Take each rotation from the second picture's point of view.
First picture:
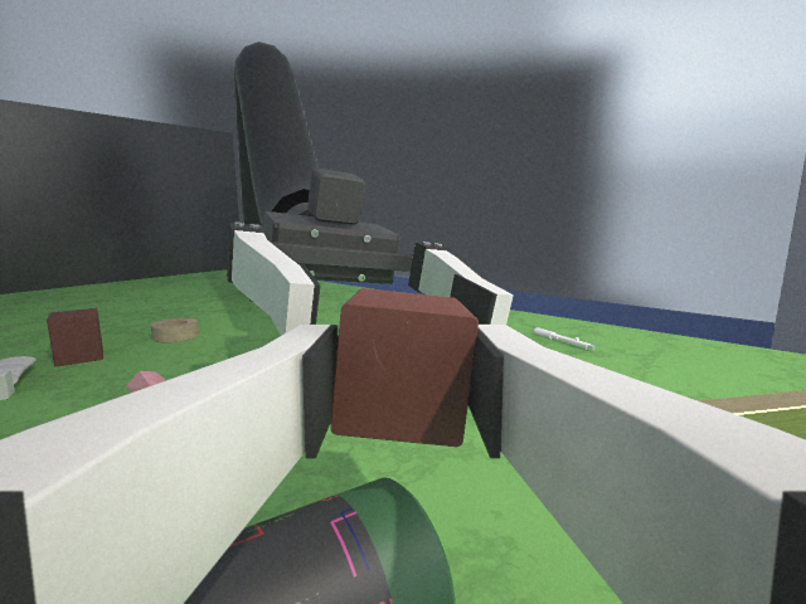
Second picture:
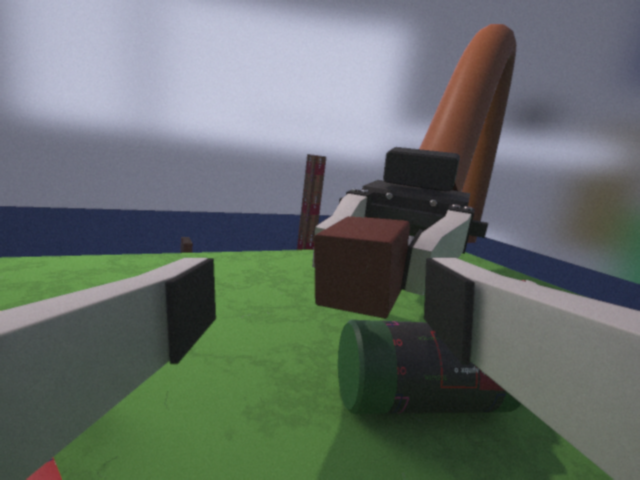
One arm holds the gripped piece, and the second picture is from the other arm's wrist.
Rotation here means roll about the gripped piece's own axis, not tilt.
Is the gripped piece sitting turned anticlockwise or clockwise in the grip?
Anticlockwise
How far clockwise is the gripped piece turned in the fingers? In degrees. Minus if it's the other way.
-6
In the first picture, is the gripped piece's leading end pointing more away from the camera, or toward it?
Away
